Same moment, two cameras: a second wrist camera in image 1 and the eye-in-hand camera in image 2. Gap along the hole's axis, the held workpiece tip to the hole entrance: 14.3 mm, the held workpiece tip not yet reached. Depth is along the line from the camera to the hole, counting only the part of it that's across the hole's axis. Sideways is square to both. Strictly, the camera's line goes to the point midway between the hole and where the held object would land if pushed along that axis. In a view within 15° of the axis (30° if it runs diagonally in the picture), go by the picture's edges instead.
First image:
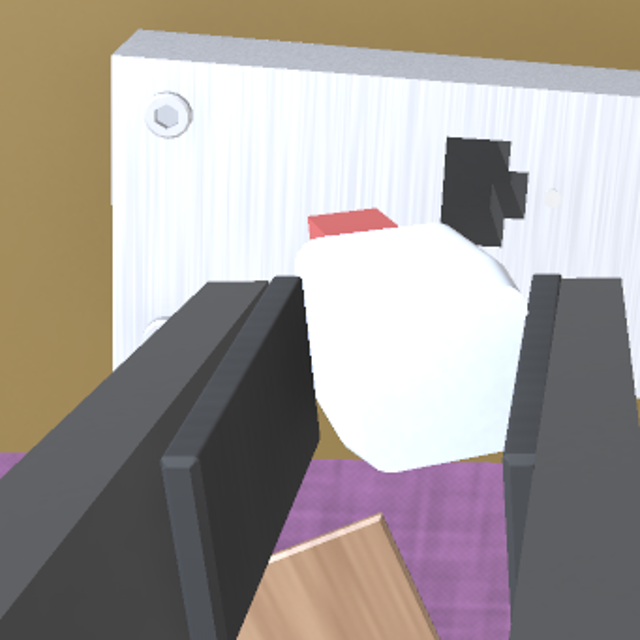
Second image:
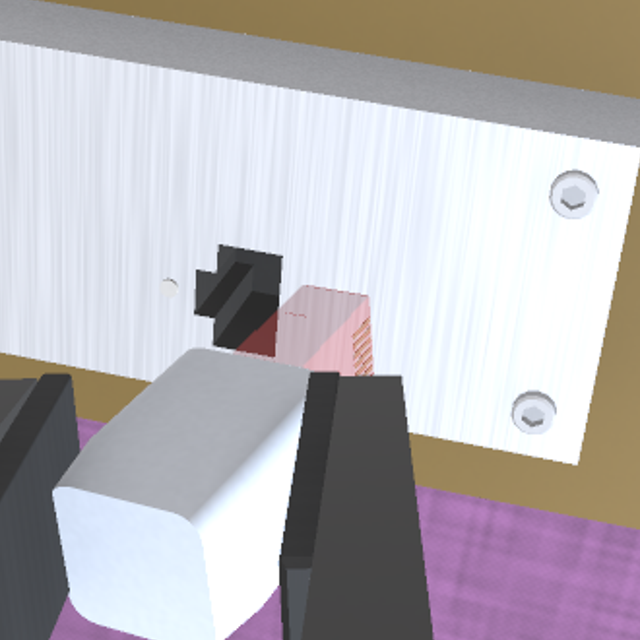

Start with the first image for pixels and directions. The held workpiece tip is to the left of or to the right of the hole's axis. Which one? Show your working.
Leading end at (347, 270), hole at (474, 192)
Gap along the axis ≈ 14.3 mm
Pushed straight in, it lands at (349, 226)
Its miss has a component of 128.4 px left
Scale that way ≈ 9.41 px/mm
Offset = 128.4 / 9.41 = 13.6 mm
Answer: left
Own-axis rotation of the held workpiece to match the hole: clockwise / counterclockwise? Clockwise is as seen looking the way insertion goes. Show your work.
Across its leading end, its midline runs from (301, 276) to (391, 263)
Matched to the hole, that would run from (301, 270) to (392, 269)
So it's rolled about 8° counterclockwise
Answer: clockwise
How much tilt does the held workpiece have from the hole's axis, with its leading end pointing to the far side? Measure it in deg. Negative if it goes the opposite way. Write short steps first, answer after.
Leading end at (347, 270)
30 mm back along its center line: (428, 358)
If it were straight, that would be at (341, 399)
The difference has a component of 25.0 px to the near side
At about 12.09 px/mm, that's 25.0 / 12.09 = 2.1 mm
Its tail end leans asin(2.1 / 30) = 4° that way, so its leading end points to the far side
Answer: 4
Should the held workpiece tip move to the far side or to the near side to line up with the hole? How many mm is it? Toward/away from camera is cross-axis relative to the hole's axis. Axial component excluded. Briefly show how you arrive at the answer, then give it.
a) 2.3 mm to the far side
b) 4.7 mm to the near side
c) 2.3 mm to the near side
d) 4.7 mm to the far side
The first image: leading end at (347, 270), hole at (474, 192)
The second image: leading end at (341, 344), hole at (246, 301)
Let g be the gap along the axis, d the offset away from the first image's camera, and s the offset to the right in the first image
s ≈ -13.6 mm
In the first image it looks 4.0 mm out along the axis: 0.28 g + 0.95 d + 0.16 s = 4.0
In the second image it looks -1.8 mm out along the axis: 0.49 g - 0.69 d + 0.53 s = -1.8
Solving: g = 14.3 mm, d = 2.3 mm
Answer: c
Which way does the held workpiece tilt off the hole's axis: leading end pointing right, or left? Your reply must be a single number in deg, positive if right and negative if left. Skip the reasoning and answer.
-13
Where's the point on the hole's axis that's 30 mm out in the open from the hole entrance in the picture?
(500, 286)
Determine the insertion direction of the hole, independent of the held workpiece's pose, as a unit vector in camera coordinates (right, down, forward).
[-0.18, -0.32, 0.93]
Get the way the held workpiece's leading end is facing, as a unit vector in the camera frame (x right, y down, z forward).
[-0.39, -0.22, 0.89]
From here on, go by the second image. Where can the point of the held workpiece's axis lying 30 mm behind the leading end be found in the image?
(170, 530)
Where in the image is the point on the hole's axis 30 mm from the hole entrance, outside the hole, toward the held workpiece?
(147, 442)
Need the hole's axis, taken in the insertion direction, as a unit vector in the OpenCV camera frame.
[0.18, -0.44, 0.88]
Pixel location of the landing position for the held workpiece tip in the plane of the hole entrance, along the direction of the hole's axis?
(372, 284)
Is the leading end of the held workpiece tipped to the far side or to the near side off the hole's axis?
near side
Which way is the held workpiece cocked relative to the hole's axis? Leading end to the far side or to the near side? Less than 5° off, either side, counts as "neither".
near side
